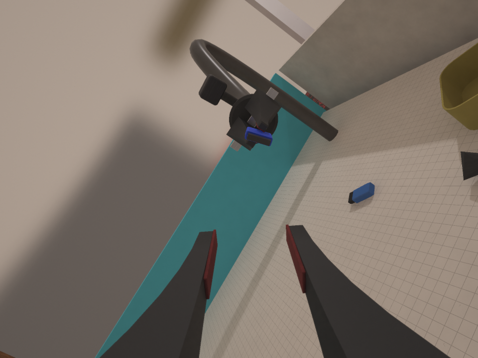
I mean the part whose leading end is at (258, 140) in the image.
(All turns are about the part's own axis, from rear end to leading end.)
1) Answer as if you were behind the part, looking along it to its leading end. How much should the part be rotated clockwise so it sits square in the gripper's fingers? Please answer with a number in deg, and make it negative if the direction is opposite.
-18

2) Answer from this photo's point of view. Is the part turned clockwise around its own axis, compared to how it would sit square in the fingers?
No
